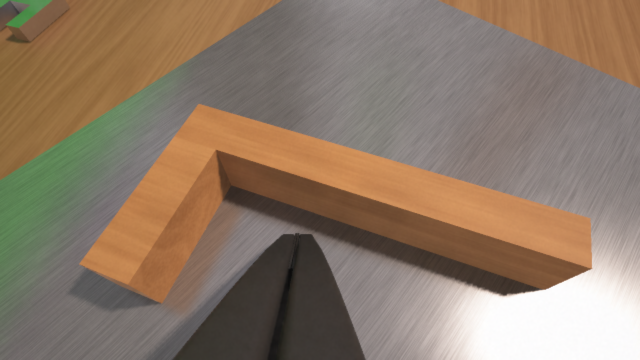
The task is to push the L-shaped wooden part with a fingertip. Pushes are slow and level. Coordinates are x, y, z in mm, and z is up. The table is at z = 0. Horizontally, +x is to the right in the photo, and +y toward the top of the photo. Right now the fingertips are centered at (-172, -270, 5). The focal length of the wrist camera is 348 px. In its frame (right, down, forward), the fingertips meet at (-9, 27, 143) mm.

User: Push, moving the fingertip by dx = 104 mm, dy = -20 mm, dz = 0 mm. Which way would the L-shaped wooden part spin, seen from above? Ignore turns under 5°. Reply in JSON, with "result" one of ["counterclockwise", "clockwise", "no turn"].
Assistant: {"result": "no turn"}
